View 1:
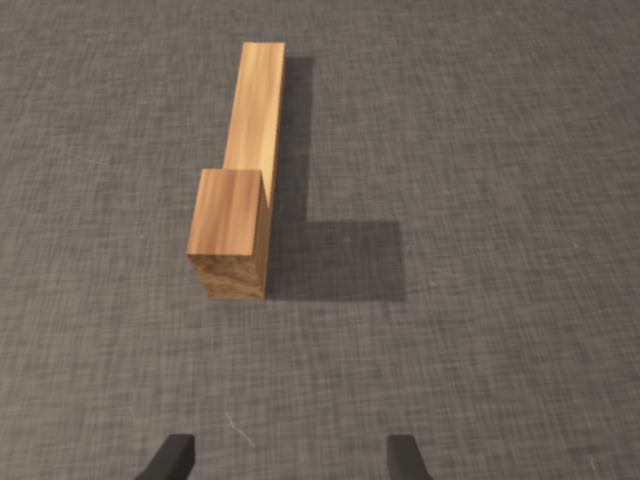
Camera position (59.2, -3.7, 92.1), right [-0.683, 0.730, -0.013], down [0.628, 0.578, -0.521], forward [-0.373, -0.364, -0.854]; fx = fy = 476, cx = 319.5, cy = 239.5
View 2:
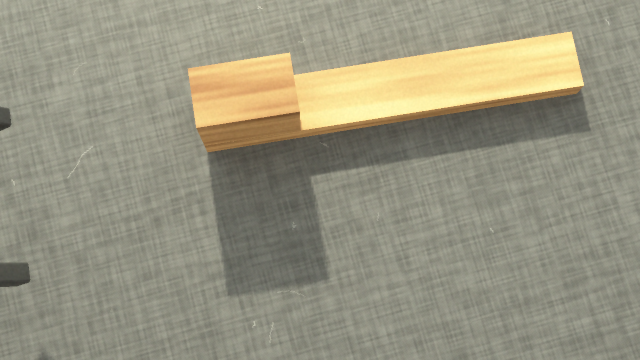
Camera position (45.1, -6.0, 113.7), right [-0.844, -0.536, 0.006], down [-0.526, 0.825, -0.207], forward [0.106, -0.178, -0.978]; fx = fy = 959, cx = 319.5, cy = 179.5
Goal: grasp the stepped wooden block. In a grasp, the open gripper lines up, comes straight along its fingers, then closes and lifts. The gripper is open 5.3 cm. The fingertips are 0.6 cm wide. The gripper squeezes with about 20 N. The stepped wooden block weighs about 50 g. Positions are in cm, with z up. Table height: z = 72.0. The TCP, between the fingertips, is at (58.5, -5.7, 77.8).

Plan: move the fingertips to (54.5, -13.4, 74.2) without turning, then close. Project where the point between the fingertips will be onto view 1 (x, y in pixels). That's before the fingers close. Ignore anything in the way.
(235, 257)

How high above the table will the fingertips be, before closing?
2.2 cm

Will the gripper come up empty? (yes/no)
no
